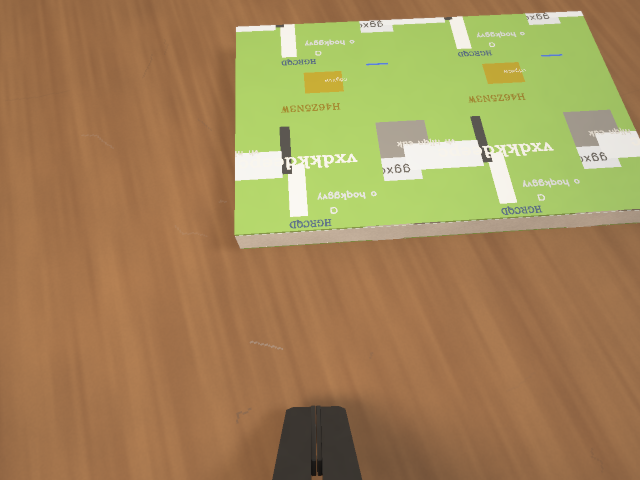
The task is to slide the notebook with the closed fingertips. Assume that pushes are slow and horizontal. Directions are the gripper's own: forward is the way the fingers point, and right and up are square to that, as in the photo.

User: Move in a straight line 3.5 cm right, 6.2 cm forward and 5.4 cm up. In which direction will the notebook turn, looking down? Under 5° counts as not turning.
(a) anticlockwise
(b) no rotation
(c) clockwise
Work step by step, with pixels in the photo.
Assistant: The push goes from (315, 413) to (402, 179).
In the photo, it goes mostly up.
The center of mass is at (427, 118). Projected to the push's height, it's at (426, 122).
The push's line passes through the center of mass.
Pushing up, through the center of mass, slides it with almost no turn.
Answer: b

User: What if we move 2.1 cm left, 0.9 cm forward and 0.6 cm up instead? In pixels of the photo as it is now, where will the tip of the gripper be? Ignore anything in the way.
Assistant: (247, 378)

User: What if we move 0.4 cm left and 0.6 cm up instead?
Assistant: (301, 398)

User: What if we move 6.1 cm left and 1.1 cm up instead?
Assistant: (106, 391)

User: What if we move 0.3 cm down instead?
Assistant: (316, 421)

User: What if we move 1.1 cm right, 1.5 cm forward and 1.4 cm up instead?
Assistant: (349, 343)

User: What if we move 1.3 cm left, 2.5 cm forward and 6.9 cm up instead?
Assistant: (267, 170)
